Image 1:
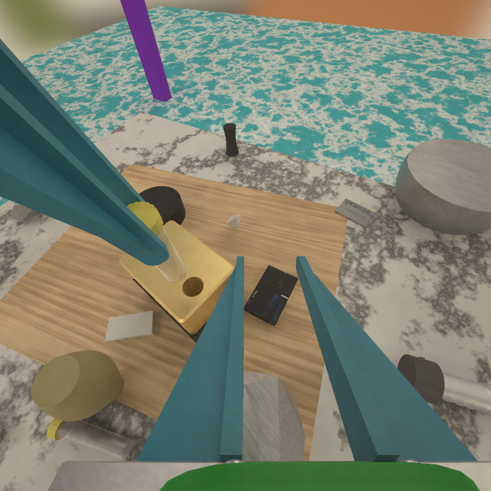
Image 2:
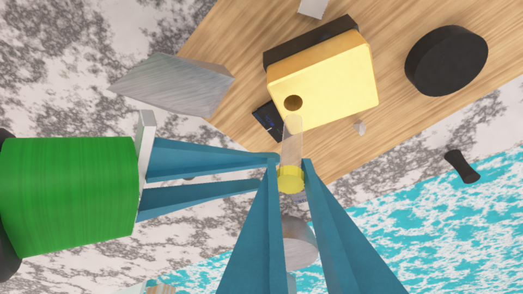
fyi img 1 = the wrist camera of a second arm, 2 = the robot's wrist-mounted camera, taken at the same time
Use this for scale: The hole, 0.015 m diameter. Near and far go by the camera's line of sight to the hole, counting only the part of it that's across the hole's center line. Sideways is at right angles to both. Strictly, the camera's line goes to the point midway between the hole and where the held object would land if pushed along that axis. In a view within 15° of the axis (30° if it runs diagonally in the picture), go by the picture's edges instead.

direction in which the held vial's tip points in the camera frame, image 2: [0.13, -0.65, 0.75]

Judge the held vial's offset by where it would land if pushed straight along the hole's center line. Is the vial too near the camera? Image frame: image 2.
Yes

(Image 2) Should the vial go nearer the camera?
No
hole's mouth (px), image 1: (192, 286)
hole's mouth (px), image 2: (293, 103)
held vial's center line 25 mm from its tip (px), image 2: (292, 144)
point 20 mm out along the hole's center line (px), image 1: (185, 273)
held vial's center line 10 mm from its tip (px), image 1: (171, 266)

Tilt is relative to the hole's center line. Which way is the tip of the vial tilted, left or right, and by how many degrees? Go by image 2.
Right, 7 degrees

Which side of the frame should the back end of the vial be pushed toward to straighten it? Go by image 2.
Right
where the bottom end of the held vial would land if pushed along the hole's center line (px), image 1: (188, 292)

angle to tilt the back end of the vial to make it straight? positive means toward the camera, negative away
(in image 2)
-2°

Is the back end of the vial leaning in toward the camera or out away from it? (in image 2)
toward
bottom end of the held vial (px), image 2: (293, 120)
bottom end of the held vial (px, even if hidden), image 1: (176, 272)
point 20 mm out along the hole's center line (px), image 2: (295, 118)
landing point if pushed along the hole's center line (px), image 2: (289, 98)
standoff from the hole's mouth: 28.8 mm
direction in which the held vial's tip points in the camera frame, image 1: [0.00, 0.46, 0.89]

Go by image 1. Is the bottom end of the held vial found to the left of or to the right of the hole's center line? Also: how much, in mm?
4.6 mm left

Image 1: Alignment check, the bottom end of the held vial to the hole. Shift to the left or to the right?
right

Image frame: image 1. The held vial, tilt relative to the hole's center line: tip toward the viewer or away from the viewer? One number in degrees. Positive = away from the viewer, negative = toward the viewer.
7
